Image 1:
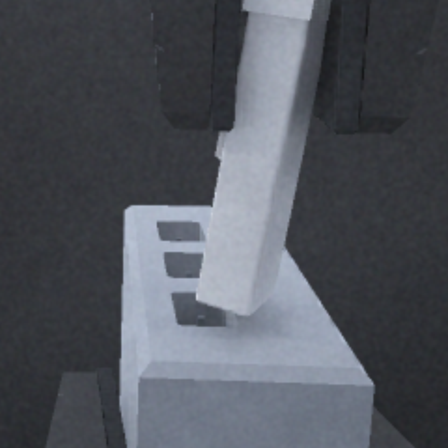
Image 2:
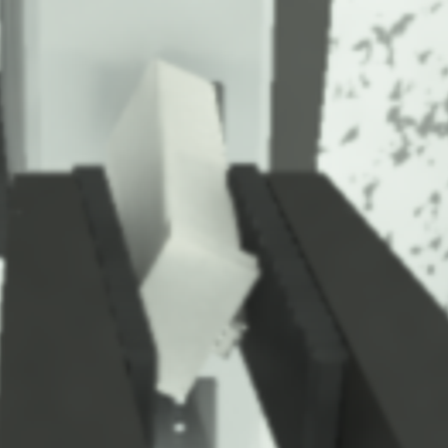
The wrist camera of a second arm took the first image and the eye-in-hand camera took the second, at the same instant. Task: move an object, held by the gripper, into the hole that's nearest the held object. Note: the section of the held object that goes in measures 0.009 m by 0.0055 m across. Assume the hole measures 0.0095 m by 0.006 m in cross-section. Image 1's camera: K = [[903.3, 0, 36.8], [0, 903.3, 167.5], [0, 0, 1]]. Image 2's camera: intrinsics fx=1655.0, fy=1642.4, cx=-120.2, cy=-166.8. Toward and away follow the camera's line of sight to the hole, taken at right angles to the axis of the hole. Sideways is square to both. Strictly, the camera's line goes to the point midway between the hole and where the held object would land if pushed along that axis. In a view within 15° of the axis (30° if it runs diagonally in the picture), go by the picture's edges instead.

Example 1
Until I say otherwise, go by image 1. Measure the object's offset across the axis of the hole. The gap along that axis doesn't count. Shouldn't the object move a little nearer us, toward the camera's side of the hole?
No
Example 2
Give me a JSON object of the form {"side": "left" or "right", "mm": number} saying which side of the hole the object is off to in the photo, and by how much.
{"side": "right", "mm": 3.1}
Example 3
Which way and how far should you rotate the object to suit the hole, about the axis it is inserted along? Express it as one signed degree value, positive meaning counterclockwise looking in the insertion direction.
+26°
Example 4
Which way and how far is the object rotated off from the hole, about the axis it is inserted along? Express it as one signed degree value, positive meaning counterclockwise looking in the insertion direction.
-26°
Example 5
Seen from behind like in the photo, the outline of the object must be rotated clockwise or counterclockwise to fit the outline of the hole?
counterclockwise
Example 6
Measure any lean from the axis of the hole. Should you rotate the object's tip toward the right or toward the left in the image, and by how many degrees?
Toward the right, 7°
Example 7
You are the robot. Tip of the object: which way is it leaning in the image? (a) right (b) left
b
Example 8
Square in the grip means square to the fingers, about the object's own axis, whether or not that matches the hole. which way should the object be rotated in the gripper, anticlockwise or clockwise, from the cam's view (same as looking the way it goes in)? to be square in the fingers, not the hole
anticlockwise
